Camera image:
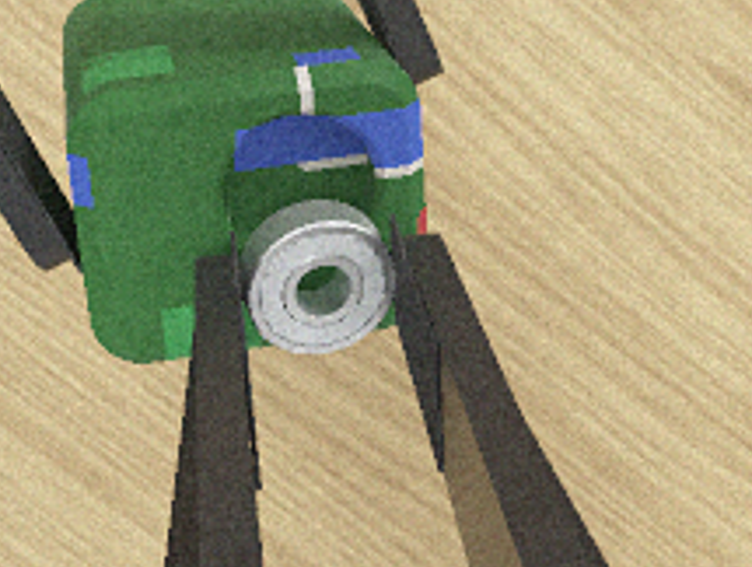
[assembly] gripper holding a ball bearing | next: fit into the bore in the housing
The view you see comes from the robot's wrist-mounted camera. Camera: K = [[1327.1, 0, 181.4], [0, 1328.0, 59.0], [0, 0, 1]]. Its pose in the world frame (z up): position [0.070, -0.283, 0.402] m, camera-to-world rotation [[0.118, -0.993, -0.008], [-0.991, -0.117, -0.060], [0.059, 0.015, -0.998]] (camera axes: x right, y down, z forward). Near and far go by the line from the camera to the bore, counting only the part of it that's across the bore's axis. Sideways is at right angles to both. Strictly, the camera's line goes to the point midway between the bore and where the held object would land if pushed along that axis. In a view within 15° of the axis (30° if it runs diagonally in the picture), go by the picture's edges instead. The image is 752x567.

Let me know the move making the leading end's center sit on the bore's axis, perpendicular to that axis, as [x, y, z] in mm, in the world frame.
[8.4, 2.2, 2.5]

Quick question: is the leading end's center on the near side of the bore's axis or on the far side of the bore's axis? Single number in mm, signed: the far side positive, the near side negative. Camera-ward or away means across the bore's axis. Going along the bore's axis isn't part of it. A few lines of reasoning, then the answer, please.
Leading end at x=310, y=266, bore at x=301, y=191
Gap along the axis ≈ 2.0 mm
Pushed straight in, it lands at x=307, y=259
Its miss has a component of 64.7 px to the far side
Scale that way ≈ 7.51 px/mm
Offset = 64.7 / 7.51 = 8.6 mm
Answer: 8.6

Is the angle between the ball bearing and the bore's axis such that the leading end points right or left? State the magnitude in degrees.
2° left

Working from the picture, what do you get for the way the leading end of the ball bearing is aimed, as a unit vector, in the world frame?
[0.35, 0.16, -0.92]

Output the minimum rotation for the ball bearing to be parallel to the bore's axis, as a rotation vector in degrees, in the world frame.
[-5, 5, -1]

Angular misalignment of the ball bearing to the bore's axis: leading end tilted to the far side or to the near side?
near side

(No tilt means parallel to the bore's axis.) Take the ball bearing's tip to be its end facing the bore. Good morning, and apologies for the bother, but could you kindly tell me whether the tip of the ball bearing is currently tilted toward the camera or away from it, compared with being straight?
Toward

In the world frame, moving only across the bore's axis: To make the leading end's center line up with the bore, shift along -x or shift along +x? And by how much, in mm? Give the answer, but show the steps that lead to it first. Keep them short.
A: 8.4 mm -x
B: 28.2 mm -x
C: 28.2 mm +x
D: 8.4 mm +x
Move right ≈ 2.7 mm, along [0.52, -0.85, 0.08]
Move to the far side ≈ -8.6 mm, along [-0.81, -0.52, -0.26]
x: 2.7 × 0.52 + -8.6 × -0.81 = 8.4 mm
Answer: D

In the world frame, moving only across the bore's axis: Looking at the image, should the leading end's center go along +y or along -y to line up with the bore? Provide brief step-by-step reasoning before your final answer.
Move right ≈ 2.7 mm, along [0.52, -0.85, 0.08]
Move to the far side ≈ -8.6 mm, along [-0.81, -0.52, -0.26]
y: 2.7 × -0.85 + -8.6 × -0.52 = 2.2 mm
Answer: +y

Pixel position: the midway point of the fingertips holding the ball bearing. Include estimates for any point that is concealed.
x=316, y=276

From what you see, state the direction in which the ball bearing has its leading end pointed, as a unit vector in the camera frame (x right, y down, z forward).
[-0.18, -0.38, 0.91]

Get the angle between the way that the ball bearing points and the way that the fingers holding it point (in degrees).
9

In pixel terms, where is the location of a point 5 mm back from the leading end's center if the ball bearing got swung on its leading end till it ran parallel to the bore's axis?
x=318, y=284

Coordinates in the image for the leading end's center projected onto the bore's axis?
x=304, y=197

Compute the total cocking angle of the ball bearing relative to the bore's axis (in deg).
8

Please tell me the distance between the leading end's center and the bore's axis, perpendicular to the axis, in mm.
9.0
